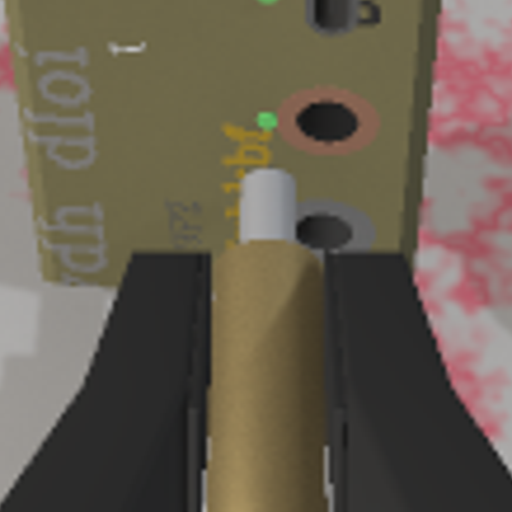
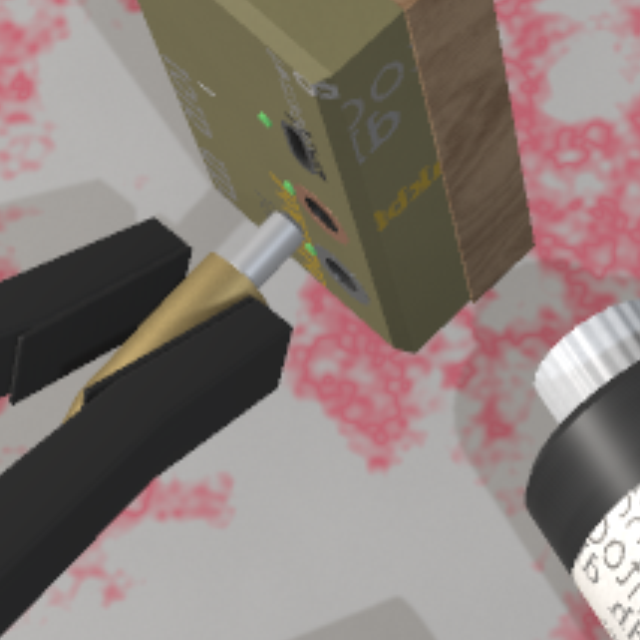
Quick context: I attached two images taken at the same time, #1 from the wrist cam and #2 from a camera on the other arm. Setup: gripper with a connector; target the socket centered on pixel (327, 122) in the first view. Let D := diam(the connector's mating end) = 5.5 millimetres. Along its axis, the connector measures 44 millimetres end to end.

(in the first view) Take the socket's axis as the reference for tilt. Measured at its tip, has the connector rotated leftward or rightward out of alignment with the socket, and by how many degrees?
Leftward, 4°
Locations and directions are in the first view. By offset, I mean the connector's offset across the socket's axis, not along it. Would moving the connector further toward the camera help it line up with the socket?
Yes
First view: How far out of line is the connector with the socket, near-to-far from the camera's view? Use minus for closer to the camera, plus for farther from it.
+7.6 mm
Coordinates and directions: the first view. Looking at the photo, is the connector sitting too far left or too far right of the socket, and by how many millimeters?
Too far left, 5.4 mm
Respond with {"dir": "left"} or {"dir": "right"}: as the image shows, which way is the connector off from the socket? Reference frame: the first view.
{"dir": "left"}
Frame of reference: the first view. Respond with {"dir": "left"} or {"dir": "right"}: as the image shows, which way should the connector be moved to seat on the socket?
{"dir": "right"}
